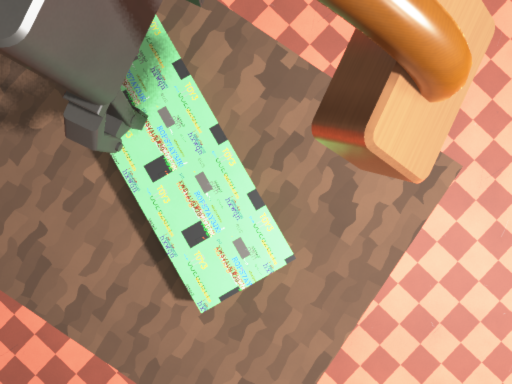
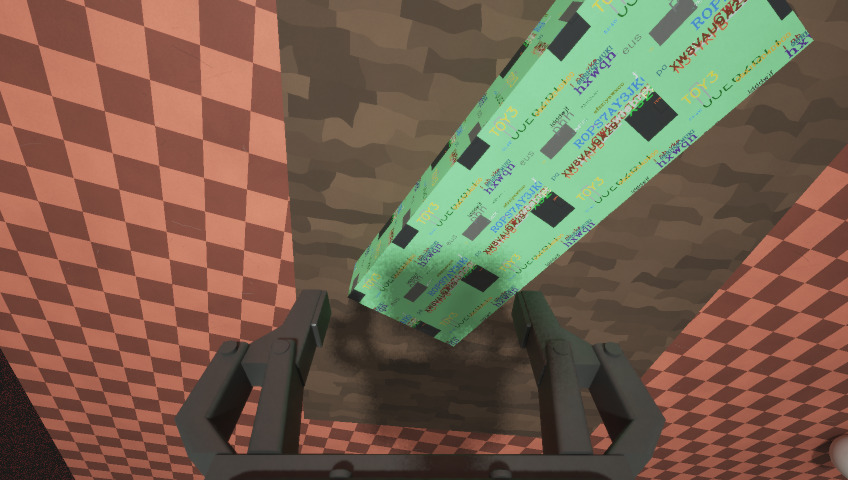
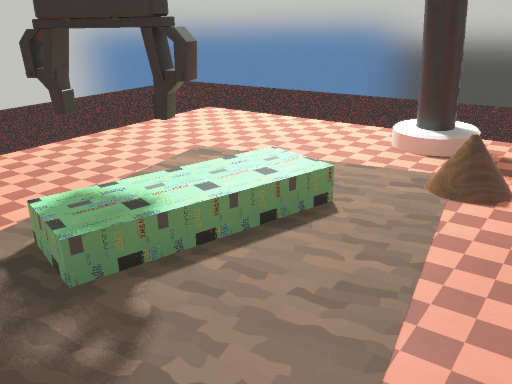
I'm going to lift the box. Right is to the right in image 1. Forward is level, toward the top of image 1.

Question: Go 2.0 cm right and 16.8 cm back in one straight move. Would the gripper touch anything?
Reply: No.
